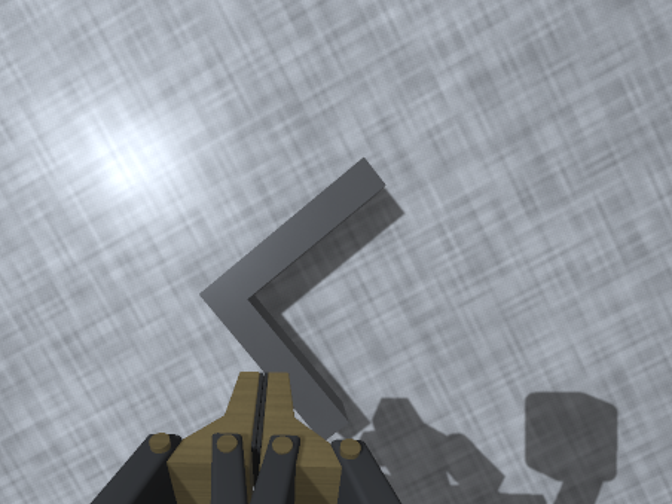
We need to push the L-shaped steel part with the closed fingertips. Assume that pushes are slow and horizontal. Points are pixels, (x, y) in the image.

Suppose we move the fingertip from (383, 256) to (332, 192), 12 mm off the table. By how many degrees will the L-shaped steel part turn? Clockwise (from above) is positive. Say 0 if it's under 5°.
-22
